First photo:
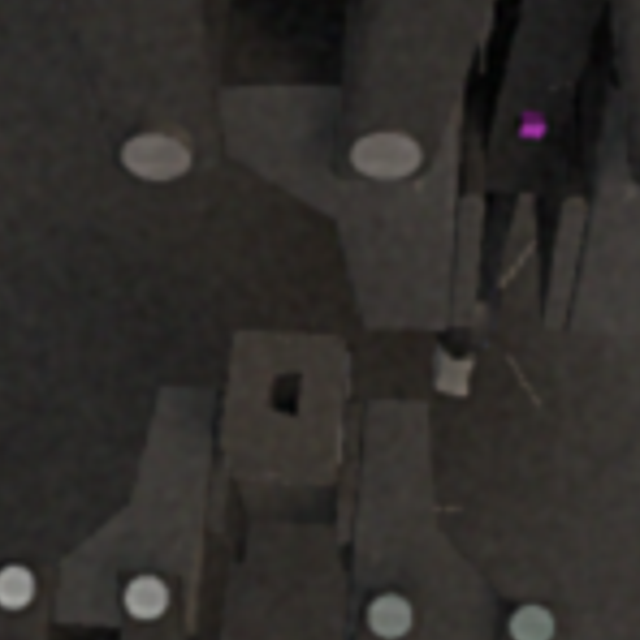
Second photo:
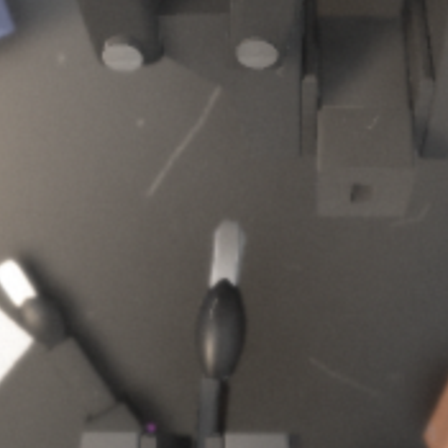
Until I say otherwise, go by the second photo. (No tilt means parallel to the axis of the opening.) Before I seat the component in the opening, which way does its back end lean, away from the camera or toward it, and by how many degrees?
Away from the camera, by 7 degrees.
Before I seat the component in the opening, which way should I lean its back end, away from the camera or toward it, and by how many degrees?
Toward the camera, by 7 degrees.
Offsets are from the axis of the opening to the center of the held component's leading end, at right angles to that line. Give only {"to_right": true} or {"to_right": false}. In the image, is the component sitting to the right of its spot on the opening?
{"to_right": false}
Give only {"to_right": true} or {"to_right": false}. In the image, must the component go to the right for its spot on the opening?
{"to_right": true}
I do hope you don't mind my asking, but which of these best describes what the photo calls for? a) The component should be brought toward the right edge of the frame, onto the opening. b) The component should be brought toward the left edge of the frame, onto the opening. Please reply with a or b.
a
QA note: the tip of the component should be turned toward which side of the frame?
Left
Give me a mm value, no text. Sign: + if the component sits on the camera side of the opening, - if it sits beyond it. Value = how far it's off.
-1
